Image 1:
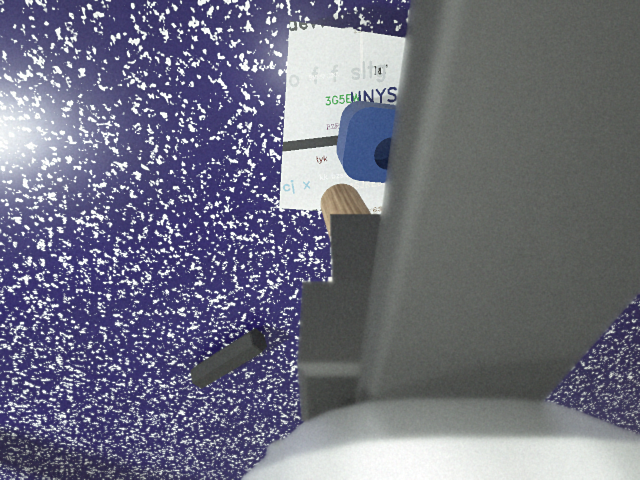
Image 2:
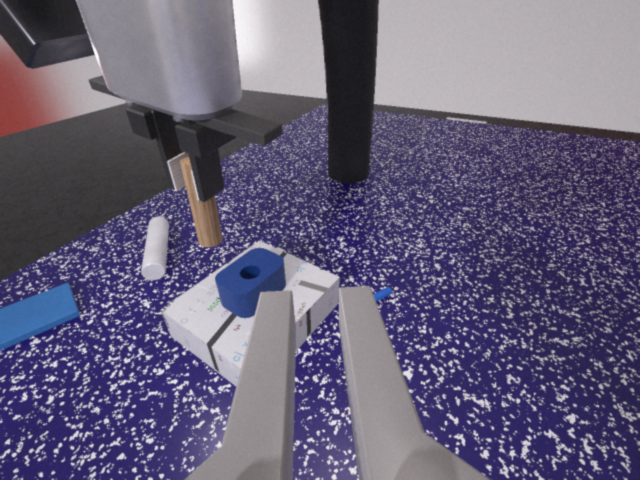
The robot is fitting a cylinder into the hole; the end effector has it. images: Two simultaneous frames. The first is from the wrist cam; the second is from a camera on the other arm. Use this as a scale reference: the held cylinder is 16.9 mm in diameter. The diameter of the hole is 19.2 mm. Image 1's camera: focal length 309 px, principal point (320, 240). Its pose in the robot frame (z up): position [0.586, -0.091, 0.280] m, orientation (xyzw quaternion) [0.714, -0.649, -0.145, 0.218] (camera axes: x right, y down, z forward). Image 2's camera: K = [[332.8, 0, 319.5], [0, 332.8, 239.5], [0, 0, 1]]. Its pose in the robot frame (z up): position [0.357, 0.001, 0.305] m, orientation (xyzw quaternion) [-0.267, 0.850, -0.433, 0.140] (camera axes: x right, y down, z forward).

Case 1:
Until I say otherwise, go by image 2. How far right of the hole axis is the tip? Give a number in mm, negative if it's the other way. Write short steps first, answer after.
Tip at (210, 240), hole at (250, 272)
Gap along the axis ≈ 61.8 mm
Pushed straight in, it lands at (225, 300)
Its miss has a component of 29.7 px left
Scale that way ≈ 1.17 px/mm
Offset = 29.7 / 1.17 = 25.4 mm
Answer: -25.4
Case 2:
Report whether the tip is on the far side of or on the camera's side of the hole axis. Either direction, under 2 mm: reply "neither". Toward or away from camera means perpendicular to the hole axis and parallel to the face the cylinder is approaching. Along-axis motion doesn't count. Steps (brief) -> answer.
Image 2: tip at (210, 240), hole at (250, 272)
Image 1: tip at (340, 203), hole at (390, 154)
Let g be the gap along the axis, d the offset away from image 2's camera, and s the offset to the right in image 2
s ≈ -25.4 mm
In image 2 it looks 28.0 mm out along the axis: 0.76 g + 0.65 d + 0.03 s = 28.0
In image 1 it looks 27.4 mm across the axis (down is positive): -1.0 d + 0.04 s = 27.4
Solving: g = 62.1 mm, d = -28.4 mm
Answer: Camera's side
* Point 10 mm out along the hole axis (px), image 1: (395, 158)
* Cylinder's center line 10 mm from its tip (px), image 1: (344, 213)
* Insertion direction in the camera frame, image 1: [-0.08, -0.50, 0.86]
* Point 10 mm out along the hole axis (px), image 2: (248, 263)
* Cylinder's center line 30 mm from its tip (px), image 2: (203, 204)
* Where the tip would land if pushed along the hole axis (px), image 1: (326, 161)
